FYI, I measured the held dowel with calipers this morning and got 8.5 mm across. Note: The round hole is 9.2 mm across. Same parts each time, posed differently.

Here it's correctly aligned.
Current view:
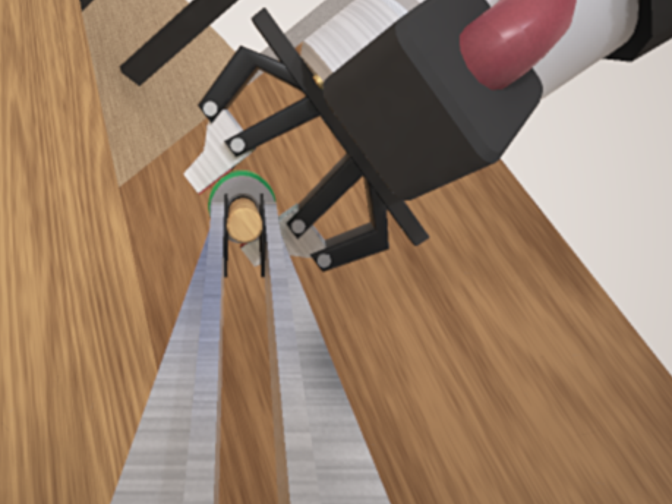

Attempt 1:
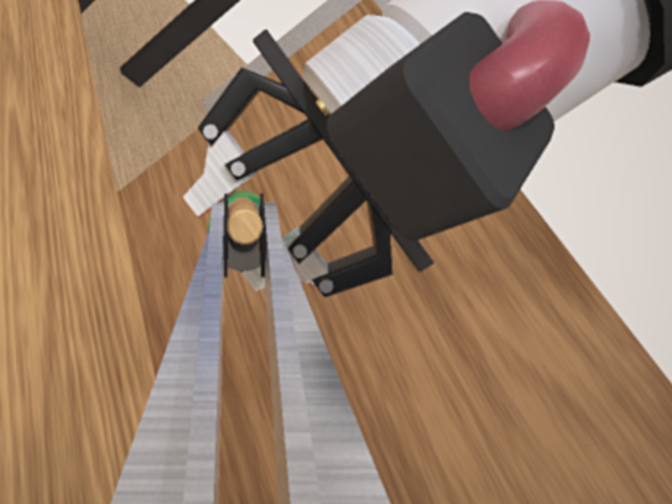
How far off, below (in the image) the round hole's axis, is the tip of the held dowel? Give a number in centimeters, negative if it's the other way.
-0.81
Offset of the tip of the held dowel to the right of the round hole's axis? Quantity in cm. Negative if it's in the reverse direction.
-0.03
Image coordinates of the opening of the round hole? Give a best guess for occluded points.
x=243, y=238

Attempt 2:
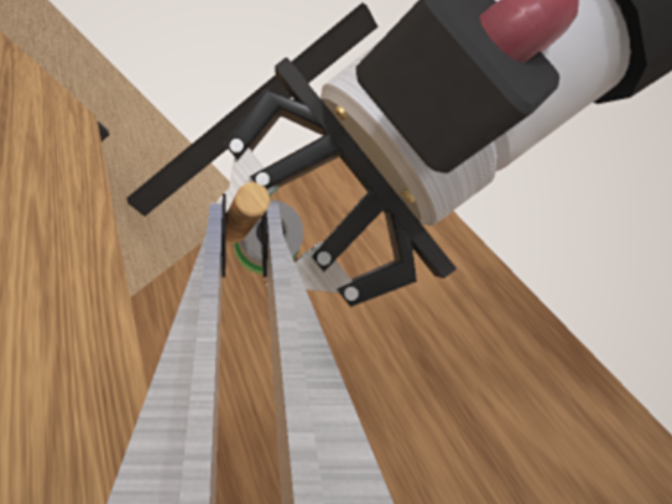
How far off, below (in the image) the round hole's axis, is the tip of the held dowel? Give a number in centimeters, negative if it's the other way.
-0.01
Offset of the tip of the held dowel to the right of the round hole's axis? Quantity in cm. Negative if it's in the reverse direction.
-1.14
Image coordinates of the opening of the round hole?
x=270, y=232

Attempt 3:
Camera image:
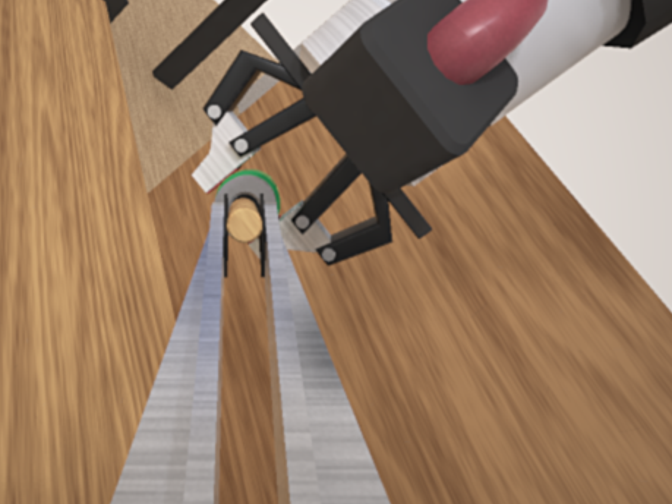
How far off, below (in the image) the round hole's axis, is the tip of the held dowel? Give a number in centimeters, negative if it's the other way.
0.01
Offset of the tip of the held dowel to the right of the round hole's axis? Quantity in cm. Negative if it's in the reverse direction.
0.00
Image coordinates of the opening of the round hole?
x=245, y=208

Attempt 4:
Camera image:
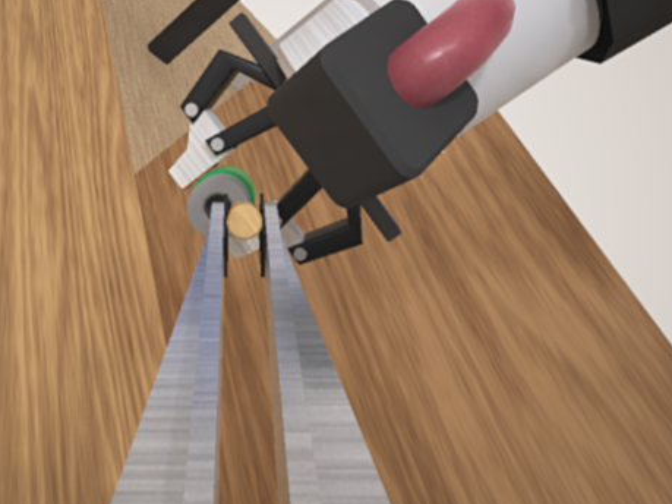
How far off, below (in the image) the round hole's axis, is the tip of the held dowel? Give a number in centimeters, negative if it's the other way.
-0.03
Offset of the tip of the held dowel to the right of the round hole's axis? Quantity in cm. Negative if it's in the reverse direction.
0.89
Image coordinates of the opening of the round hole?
x=217, y=208
